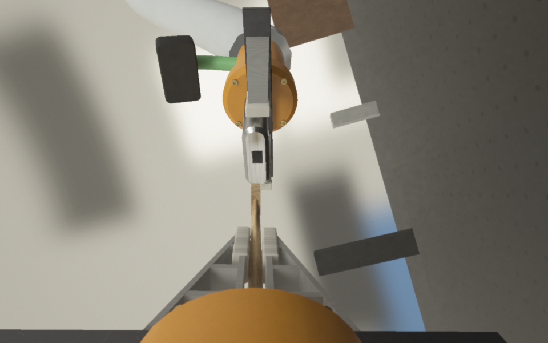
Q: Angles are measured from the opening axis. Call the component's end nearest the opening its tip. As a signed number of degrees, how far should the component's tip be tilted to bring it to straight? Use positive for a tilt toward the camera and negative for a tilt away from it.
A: -2°
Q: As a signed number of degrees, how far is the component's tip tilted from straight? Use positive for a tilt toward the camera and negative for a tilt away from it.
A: +2°
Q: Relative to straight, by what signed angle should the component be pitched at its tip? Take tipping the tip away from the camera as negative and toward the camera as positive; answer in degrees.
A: -2°
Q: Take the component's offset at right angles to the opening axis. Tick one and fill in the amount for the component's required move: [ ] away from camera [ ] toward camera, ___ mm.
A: Toward camera, 3.3 mm
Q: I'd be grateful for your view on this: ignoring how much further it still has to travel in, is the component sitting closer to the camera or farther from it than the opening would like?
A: farther
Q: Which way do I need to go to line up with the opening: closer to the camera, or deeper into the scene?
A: Closer to the camera.
